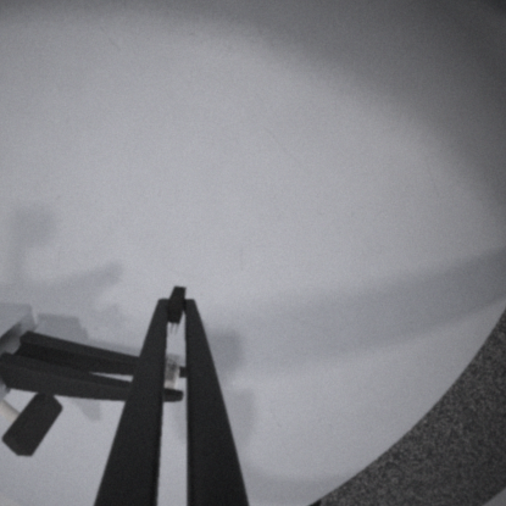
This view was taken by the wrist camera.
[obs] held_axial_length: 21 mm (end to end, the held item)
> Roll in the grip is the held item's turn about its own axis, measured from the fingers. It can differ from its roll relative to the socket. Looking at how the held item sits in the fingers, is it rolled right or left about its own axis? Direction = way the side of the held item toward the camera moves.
Left
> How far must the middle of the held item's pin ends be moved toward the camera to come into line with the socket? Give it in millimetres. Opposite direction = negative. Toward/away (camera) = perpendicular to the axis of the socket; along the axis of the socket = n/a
3.5
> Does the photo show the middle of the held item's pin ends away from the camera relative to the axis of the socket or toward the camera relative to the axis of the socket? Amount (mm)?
Away, 3.5 mm
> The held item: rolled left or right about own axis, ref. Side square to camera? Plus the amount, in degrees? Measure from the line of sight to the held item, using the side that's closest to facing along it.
Left, 8°
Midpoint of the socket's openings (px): (172,362)
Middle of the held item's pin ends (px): (175,328)
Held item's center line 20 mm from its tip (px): (177,293)
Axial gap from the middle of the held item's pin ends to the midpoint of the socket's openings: 19.9 mm
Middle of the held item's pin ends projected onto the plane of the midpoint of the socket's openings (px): (172,358)
